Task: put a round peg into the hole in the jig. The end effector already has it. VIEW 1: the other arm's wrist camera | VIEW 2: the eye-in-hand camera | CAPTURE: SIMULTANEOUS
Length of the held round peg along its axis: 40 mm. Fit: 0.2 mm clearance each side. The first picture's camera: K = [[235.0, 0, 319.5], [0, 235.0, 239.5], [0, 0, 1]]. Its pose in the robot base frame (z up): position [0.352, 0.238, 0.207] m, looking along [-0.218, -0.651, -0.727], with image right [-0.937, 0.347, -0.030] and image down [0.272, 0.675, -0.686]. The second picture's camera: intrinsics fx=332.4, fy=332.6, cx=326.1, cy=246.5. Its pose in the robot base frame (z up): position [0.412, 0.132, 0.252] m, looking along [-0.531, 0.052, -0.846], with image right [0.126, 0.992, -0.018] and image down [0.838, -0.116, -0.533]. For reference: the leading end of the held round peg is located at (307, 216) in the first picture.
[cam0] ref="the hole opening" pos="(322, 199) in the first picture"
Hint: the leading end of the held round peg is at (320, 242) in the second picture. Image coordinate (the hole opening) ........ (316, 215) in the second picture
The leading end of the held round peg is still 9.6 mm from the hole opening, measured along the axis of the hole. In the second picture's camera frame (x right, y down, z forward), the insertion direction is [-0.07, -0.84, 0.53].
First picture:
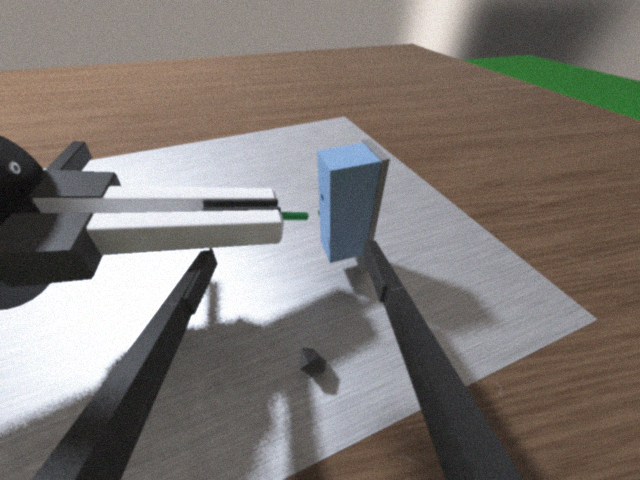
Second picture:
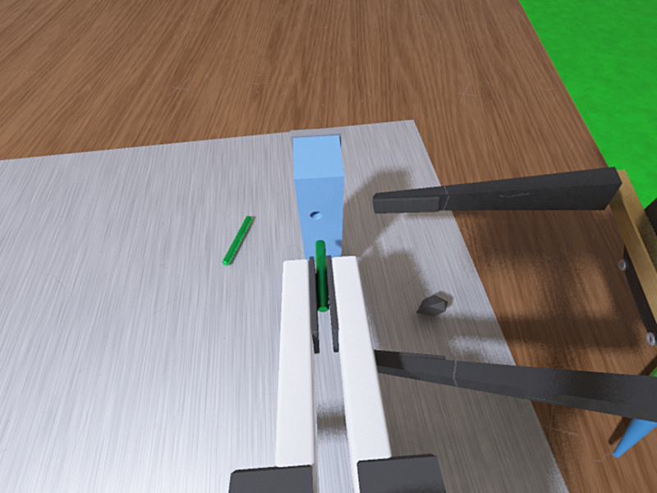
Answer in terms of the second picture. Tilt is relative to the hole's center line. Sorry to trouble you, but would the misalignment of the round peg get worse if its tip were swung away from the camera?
Yes
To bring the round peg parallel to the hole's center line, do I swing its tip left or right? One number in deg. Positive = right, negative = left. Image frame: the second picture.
-1.0
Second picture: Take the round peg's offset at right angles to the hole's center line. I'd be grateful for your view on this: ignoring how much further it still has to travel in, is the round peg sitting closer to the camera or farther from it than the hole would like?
farther
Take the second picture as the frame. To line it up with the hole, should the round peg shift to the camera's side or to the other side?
the camera's side
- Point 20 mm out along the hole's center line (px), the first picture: (287, 206)
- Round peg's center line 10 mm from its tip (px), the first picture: (291, 216)
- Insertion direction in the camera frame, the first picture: [0.96, -0.23, 0.18]
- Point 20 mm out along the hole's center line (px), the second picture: (318, 251)
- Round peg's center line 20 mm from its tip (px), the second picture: (321, 272)
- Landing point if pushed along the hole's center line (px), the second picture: (319, 226)
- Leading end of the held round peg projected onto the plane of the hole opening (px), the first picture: (323, 212)
